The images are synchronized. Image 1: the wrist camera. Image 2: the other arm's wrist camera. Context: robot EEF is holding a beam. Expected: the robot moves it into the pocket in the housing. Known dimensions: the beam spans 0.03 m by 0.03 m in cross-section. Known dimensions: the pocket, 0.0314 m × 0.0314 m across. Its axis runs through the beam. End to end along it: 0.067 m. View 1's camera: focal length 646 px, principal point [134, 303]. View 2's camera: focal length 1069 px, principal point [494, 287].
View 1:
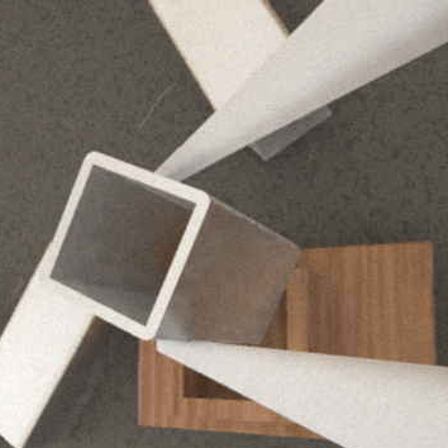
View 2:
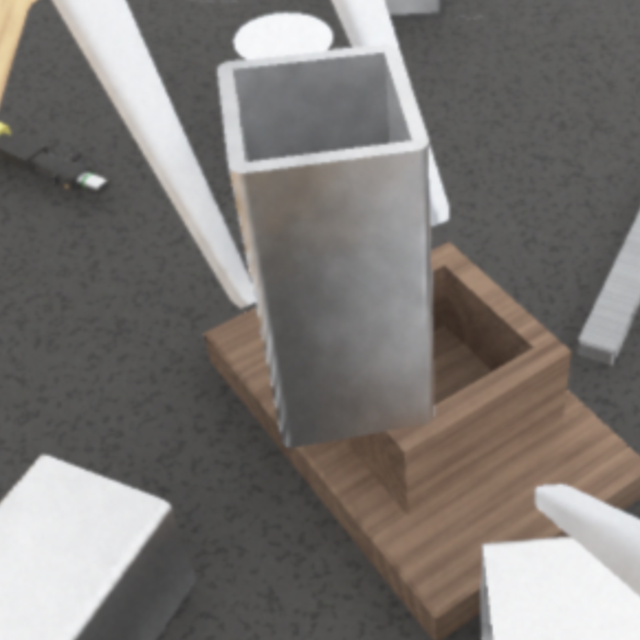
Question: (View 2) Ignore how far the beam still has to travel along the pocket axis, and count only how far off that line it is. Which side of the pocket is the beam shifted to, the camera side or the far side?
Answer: The camera side, 9.8 mm.

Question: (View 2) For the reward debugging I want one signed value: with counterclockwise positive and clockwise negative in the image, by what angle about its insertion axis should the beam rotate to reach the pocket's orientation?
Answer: 25°

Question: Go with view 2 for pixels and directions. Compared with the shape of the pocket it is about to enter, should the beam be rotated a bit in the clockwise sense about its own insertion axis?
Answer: No

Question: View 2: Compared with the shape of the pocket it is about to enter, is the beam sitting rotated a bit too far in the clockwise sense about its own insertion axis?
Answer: Yes

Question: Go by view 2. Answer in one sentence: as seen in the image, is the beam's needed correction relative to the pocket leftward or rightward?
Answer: Its needed correction is rightward.

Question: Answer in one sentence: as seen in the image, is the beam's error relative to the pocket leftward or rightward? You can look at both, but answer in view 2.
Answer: Its error is leftward.

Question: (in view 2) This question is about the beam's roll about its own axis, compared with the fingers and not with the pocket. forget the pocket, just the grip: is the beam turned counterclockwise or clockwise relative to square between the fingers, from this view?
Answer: clockwise

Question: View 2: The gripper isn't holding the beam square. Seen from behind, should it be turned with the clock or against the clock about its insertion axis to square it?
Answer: It should be turned against the clock.

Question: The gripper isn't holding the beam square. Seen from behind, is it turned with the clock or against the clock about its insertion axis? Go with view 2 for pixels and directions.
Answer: It's turned with the clock.
